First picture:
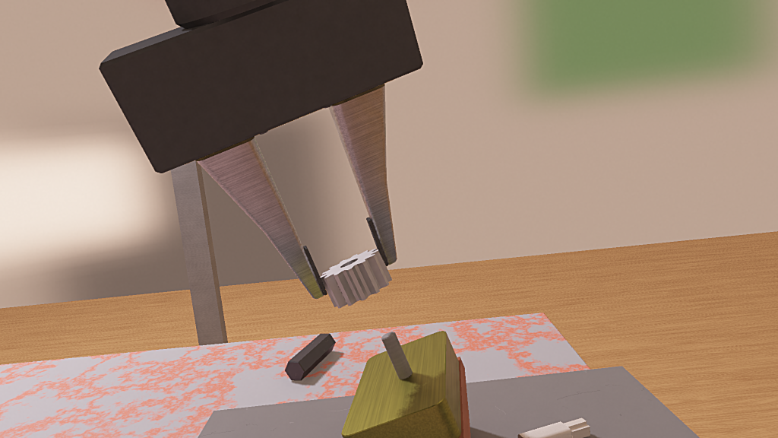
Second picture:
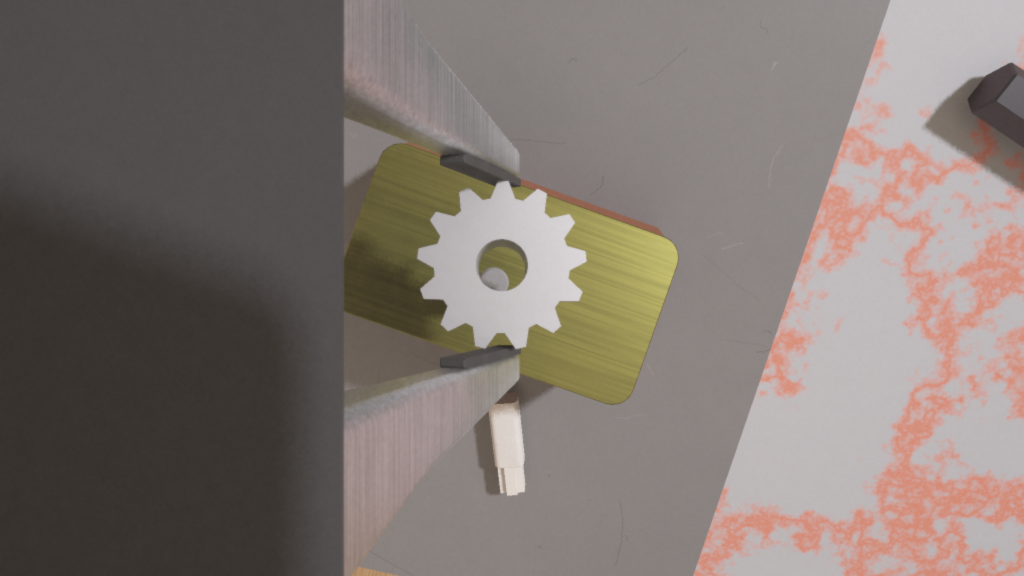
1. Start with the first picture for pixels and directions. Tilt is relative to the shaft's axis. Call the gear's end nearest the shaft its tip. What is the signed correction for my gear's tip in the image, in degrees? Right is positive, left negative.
-2°
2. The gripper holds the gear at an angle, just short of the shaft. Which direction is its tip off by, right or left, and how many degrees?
Right, 2 degrees
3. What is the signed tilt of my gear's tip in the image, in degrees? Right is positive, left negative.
2°
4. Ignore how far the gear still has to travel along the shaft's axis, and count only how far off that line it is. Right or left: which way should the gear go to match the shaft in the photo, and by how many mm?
Right, 3.3 mm
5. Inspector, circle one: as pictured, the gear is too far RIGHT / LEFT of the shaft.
Left
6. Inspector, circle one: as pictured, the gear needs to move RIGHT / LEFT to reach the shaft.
Right
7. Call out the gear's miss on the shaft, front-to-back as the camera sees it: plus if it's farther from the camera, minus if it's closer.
+1.8 mm
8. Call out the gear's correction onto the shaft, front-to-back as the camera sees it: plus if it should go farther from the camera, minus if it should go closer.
-1.8 mm
